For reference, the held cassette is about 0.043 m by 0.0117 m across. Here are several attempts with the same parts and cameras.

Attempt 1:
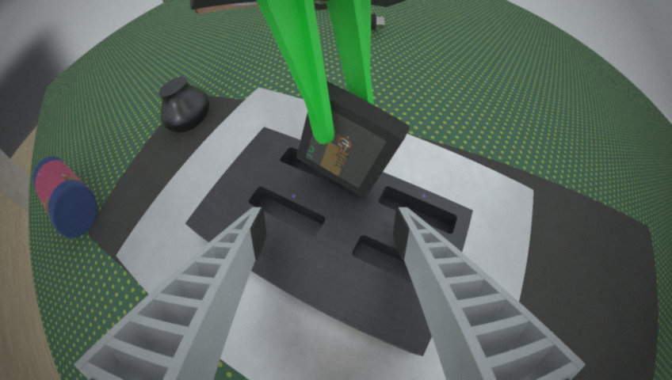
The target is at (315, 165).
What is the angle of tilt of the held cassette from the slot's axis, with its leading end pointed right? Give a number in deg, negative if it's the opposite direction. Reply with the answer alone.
-17

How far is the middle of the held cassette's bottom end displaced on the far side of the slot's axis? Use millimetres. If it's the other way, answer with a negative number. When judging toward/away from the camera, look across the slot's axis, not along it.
-9.5

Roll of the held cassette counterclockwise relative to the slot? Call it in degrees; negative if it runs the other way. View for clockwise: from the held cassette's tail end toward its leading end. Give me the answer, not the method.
0

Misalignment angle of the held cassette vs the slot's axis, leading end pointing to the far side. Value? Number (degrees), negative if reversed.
-1

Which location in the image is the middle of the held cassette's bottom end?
(334, 171)

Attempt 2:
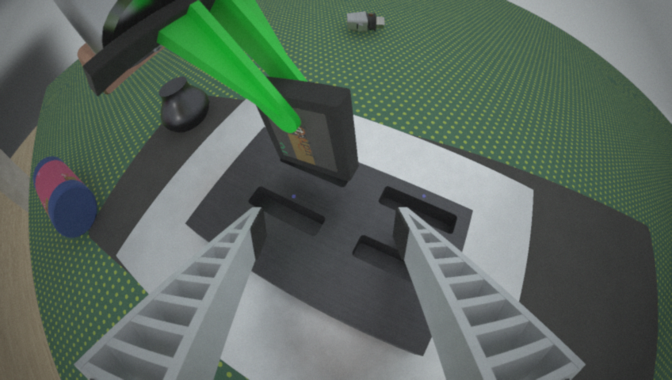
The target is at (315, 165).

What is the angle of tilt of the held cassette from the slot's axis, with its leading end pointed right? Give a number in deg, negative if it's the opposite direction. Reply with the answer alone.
6

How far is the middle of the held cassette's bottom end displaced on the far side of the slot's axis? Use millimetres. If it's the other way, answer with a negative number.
-8.4

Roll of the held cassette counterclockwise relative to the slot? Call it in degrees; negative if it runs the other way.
0

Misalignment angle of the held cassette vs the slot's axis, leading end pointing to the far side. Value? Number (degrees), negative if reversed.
-3

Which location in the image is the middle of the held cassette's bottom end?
(317, 160)

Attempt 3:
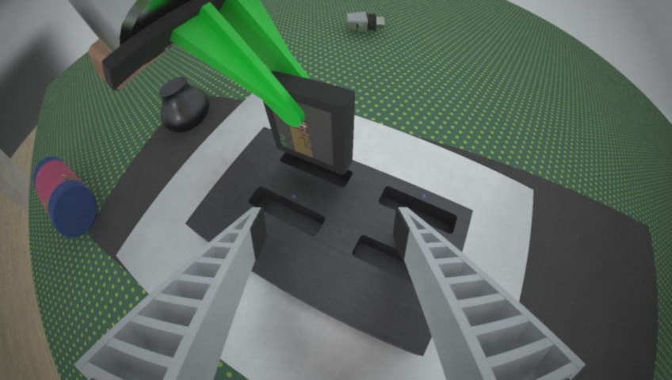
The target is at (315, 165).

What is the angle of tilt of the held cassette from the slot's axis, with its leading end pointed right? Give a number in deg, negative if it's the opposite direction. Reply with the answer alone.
0

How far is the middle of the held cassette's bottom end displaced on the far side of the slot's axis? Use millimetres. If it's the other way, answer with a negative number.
0.0

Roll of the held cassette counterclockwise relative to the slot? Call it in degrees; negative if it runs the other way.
0

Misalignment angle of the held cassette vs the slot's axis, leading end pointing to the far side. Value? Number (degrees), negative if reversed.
0

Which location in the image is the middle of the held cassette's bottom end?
(313, 153)

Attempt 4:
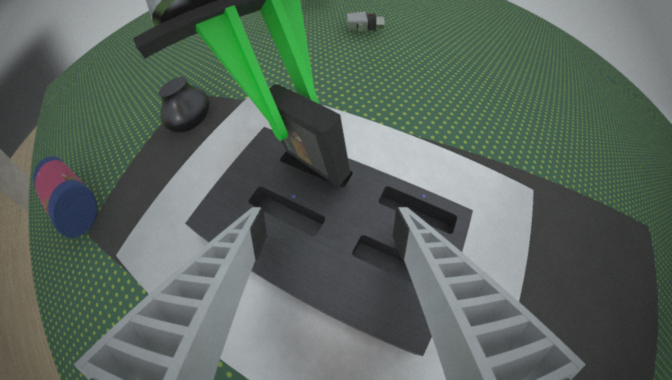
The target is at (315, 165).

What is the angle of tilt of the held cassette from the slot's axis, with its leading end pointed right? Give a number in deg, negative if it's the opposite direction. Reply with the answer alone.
7

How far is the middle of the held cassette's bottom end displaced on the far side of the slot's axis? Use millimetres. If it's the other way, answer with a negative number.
2.0

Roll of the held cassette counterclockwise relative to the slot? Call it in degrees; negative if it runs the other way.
-13

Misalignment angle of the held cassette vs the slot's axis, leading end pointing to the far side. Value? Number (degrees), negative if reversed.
3

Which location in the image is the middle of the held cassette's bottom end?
(316, 160)

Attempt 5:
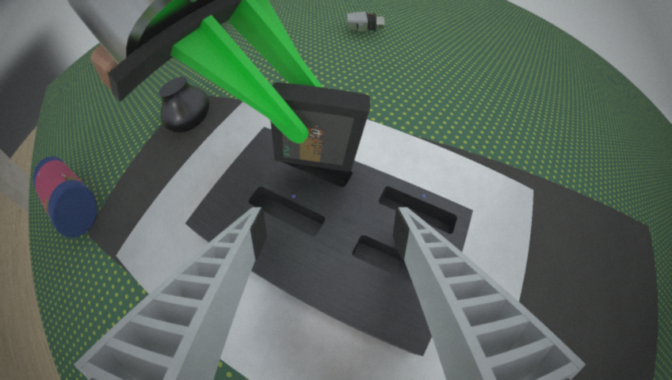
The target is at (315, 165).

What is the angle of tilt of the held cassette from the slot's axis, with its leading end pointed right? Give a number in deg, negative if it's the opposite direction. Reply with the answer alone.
-8

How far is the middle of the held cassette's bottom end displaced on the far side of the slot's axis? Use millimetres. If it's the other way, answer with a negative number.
0.0

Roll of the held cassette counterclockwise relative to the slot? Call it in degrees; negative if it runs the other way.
22

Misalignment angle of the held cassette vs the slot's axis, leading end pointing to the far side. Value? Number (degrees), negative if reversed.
3

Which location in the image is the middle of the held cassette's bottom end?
(313, 158)

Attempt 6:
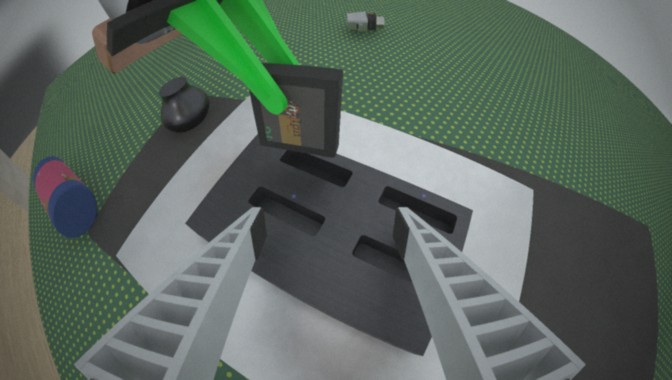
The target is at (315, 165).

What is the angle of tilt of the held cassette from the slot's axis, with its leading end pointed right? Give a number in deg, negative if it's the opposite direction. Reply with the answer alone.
-5

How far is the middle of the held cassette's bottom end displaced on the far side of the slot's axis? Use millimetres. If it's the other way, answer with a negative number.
5.7

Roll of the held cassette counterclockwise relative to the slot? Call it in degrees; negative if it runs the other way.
15

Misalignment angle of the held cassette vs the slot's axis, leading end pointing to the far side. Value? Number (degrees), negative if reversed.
-6

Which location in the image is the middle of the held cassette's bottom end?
(298, 144)

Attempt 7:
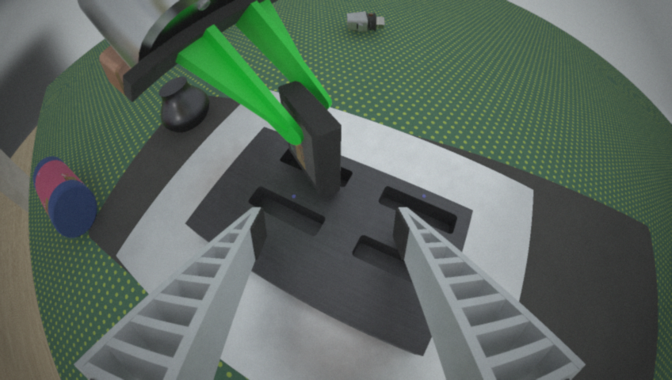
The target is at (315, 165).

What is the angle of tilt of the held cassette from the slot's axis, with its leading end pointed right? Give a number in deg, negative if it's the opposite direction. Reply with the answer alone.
-2

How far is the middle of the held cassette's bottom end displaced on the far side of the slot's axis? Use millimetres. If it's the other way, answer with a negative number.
-1.9

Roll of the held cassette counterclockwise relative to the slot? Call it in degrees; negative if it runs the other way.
-32

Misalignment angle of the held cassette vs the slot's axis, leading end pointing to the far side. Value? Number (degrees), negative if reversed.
-3

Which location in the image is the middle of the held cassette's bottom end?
(312, 167)
